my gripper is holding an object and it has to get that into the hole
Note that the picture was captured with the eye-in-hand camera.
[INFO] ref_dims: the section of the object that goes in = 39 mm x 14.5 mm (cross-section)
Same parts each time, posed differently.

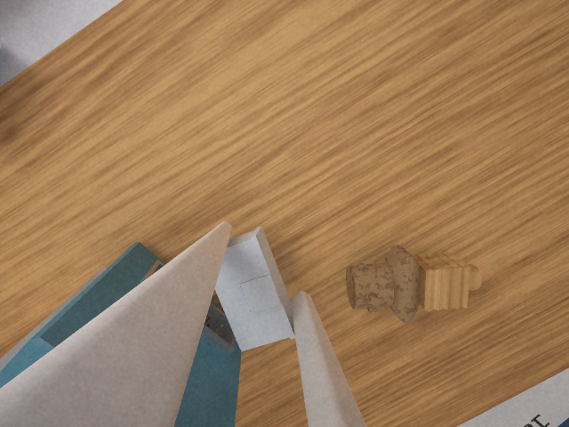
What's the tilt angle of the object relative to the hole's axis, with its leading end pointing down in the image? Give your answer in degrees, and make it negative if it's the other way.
-26
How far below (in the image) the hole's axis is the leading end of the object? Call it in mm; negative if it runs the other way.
7
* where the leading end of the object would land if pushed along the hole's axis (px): [208, 314]
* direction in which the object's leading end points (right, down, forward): [-0.94, 0.32, 0.14]

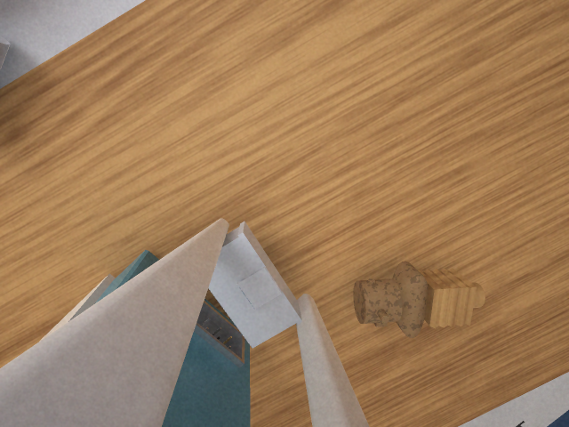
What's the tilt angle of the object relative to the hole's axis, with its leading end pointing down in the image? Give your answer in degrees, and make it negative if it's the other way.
-11
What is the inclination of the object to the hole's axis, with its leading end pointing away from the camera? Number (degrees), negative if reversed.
-4
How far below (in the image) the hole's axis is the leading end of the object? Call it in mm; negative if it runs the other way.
0
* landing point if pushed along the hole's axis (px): [205, 316]
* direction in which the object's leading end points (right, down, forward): [-0.86, 0.51, 0.07]

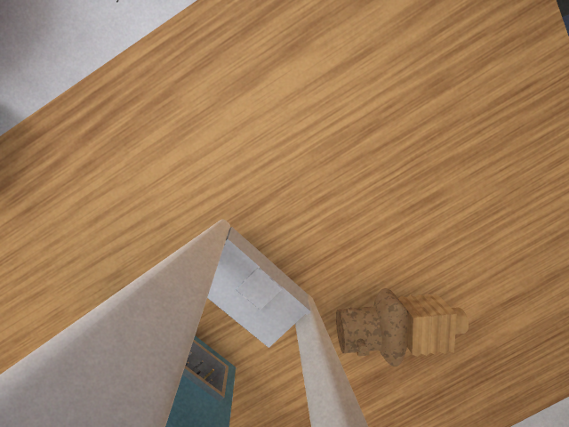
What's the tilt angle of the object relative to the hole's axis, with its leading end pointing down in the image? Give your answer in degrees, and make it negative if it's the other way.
0
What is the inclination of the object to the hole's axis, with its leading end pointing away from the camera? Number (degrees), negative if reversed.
0
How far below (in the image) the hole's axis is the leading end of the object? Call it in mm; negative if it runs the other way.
0
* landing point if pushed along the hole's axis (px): [186, 350]
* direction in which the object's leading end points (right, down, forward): [-0.70, 0.70, 0.14]
